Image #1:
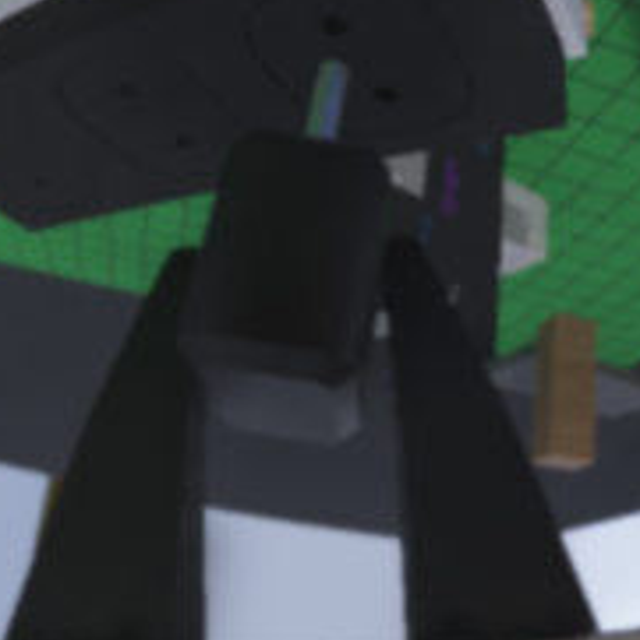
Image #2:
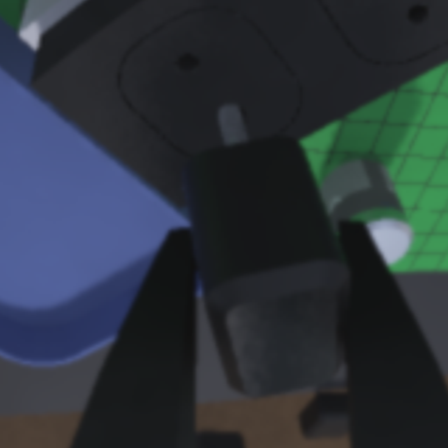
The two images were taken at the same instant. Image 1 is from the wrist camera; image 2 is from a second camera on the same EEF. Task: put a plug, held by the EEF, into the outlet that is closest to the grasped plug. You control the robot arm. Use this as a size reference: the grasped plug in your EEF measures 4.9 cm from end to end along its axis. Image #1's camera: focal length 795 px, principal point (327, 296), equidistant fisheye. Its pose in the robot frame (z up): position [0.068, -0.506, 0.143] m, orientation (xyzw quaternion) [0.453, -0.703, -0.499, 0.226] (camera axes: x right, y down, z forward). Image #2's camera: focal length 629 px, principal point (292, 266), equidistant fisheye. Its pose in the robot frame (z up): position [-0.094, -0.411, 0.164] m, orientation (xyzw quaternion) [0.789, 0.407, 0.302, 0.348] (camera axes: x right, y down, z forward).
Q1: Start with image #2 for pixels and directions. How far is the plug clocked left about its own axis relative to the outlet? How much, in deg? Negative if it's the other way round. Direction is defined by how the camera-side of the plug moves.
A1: -27

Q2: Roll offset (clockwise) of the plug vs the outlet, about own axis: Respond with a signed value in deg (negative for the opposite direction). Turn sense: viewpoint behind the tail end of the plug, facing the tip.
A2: 27

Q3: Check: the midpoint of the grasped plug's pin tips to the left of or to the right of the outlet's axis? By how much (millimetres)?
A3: 2.2 mm right

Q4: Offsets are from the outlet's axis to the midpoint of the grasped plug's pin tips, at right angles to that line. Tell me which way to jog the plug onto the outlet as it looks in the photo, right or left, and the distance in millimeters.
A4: Left, 2.2 millimeters

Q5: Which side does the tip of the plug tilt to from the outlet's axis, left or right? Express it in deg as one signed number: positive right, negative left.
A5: -2

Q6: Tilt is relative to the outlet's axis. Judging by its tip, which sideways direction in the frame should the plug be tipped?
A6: Right
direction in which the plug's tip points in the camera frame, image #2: [-0.23, -0.78, 0.58]
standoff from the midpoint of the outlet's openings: 13.4 mm
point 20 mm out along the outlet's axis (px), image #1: (346, 159)
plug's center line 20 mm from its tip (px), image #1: (313, 216)
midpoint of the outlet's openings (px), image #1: (361, 63)
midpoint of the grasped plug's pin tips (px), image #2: (233, 146)
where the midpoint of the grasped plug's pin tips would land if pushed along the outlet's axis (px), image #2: (226, 106)

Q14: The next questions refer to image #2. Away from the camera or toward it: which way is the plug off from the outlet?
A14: away
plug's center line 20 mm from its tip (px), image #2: (251, 217)
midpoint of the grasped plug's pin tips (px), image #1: (336, 106)
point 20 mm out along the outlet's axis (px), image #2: (223, 153)
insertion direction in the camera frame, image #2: [-0.19, -0.79, 0.58]
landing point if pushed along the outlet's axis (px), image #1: (347, 43)
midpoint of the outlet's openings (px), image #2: (212, 91)

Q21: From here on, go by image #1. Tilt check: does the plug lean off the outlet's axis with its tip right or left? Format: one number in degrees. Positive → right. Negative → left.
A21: 2

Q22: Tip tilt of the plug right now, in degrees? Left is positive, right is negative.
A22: -2°
